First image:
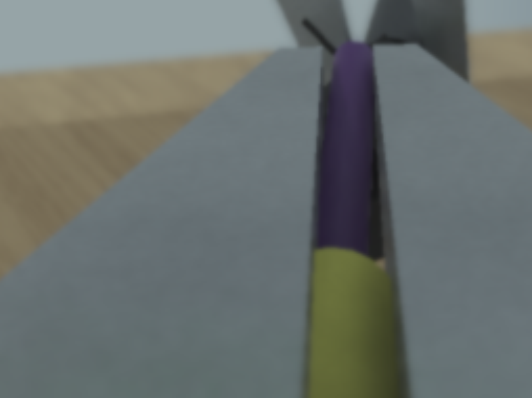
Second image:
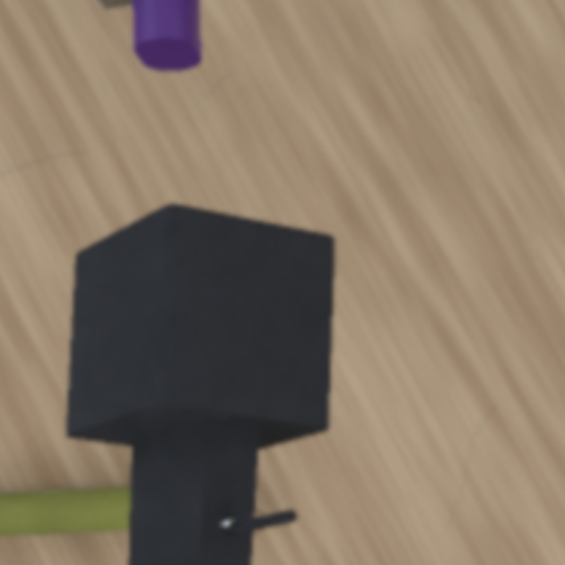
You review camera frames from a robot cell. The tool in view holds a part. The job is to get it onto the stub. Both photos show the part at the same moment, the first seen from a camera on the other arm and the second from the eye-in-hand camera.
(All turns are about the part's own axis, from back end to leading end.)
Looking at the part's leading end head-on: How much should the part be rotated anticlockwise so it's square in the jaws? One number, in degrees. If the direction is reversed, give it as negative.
-28
